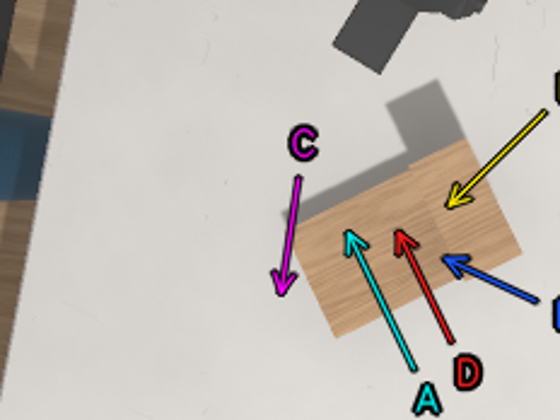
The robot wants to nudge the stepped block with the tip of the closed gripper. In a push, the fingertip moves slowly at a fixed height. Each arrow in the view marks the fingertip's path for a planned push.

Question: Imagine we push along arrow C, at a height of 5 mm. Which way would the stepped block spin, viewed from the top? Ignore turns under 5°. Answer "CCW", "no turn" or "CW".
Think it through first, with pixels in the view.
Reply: The push goes from [298, 178] to [281, 292].
In the view, it goes mostly down.
The center of mass is at [428, 226].
The push's line passes left of the center of mass.
Pushing down, left of the center of mass, turns it counterclockwise.
Answer: CCW
